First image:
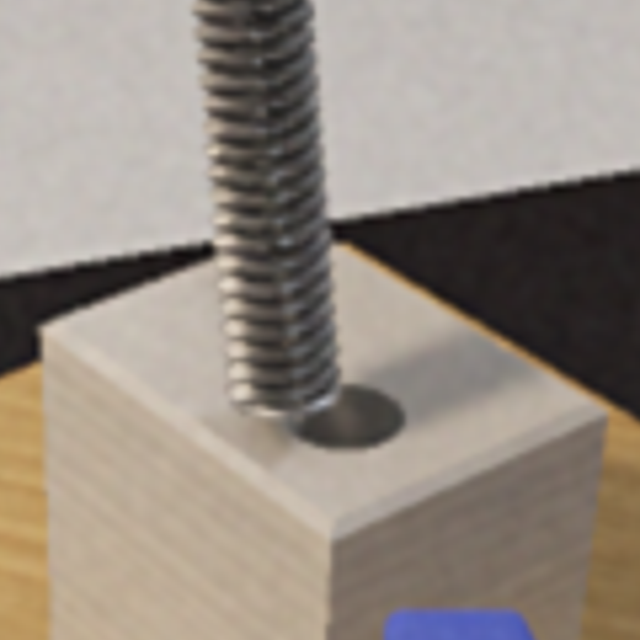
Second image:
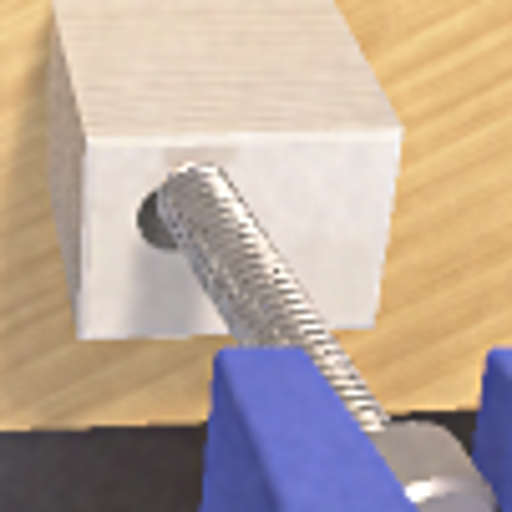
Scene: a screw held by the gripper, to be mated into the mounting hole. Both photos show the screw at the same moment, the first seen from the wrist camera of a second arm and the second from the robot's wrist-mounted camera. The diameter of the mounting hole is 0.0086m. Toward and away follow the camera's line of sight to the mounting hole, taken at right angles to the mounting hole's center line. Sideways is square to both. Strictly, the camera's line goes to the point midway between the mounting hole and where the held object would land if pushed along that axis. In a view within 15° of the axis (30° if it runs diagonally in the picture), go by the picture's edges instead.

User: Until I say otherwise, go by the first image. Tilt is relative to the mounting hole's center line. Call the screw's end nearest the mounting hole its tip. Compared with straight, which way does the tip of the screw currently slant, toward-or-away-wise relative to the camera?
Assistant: Toward the camera
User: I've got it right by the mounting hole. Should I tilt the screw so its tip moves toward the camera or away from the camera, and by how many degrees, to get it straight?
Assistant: Tip away from the camera, 8°
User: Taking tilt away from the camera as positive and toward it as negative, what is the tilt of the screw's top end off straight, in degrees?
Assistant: +8°
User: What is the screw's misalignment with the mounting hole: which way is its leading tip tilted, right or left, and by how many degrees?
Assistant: Right, 6 degrees
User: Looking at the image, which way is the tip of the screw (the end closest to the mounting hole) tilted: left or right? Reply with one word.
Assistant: right
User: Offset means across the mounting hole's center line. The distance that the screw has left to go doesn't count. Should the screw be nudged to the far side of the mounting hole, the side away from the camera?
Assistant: Yes
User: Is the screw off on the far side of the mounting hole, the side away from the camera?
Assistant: No
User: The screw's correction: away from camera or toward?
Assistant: Away from the camera.
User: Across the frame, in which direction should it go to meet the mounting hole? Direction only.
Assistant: right
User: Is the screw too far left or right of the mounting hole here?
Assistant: left
